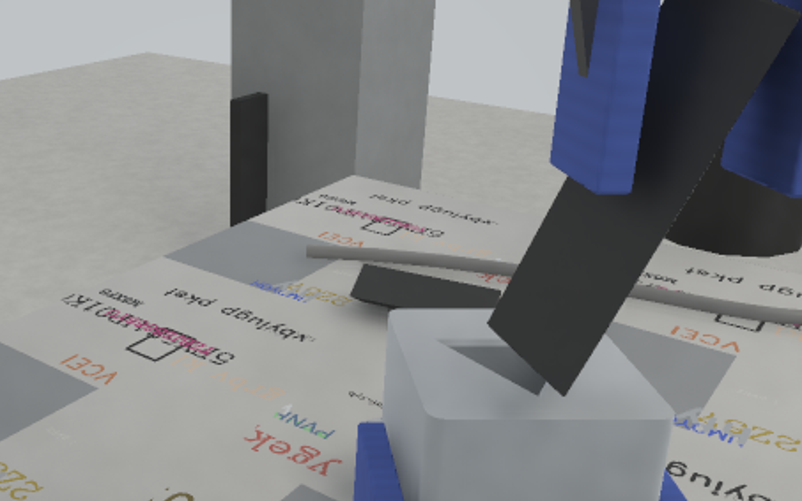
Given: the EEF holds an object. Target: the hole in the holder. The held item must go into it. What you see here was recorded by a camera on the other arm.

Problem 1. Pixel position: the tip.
[545, 360]
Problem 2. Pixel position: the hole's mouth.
[515, 357]
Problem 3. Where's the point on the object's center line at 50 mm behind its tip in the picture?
[728, 53]
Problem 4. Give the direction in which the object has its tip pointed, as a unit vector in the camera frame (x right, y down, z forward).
[-0.33, 0.84, 0.43]
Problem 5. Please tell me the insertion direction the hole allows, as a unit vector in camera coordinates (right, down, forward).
[0.00, 0.94, 0.34]
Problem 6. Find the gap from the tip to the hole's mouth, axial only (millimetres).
6.6 mm
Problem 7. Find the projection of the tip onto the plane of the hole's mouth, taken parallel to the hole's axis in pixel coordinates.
[540, 398]
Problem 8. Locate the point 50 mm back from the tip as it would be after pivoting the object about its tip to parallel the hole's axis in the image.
[588, 23]
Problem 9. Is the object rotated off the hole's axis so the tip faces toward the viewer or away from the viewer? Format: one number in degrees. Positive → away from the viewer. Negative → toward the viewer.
0
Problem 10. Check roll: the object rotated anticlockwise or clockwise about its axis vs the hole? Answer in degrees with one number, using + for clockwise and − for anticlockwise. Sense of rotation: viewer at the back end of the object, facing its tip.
+2
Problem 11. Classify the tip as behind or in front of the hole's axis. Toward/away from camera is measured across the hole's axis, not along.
in front
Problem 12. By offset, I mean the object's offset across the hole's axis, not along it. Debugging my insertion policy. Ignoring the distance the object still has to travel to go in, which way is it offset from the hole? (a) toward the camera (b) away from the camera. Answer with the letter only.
a
